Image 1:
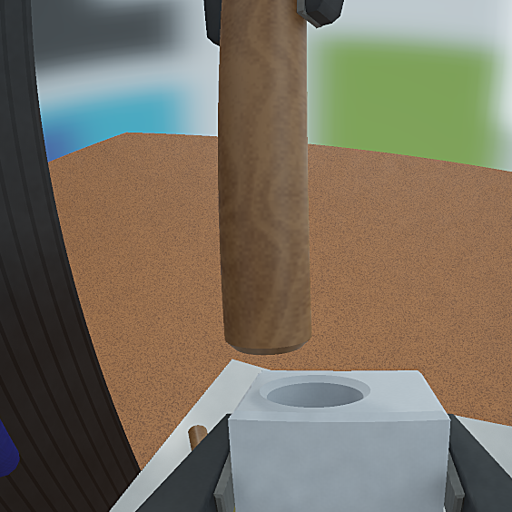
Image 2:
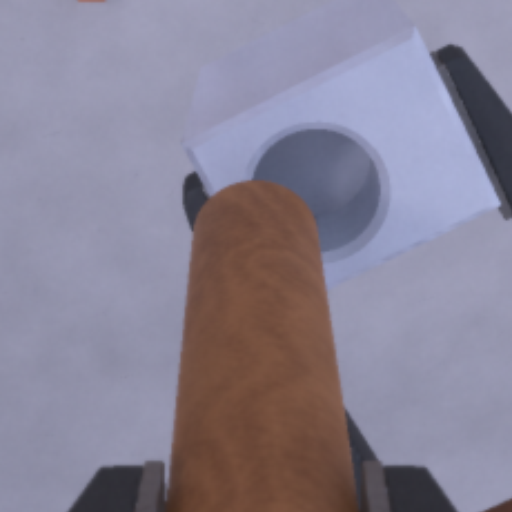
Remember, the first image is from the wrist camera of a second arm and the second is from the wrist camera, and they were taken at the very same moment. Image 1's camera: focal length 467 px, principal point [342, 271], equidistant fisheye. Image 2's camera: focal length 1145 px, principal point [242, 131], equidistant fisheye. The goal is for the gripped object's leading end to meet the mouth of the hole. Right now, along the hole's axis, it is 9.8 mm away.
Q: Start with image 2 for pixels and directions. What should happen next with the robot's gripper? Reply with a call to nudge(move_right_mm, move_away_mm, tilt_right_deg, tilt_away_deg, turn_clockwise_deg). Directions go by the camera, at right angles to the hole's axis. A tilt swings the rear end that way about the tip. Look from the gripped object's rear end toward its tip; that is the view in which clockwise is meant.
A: nudge(10.2, -2.7, -1, -4, 0)
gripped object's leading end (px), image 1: [268, 345]
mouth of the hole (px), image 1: [315, 389]
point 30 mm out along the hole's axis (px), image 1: [314, 255]
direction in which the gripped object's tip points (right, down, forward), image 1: [0.02, 0.99, 0.12]
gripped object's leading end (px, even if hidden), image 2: [255, 233]
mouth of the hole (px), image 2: [316, 194]
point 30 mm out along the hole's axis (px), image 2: [325, 259]
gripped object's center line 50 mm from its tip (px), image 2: [259, 400]
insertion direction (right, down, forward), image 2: [0.02, -0.25, 0.97]
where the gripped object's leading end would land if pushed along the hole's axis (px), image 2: [255, 214]
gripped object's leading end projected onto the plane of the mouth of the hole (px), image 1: [269, 386]

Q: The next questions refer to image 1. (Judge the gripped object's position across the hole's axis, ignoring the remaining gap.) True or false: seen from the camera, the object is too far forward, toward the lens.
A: False

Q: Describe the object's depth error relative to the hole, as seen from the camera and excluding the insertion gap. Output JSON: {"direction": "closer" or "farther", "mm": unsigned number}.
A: {"direction": "farther", "mm": 2.8}
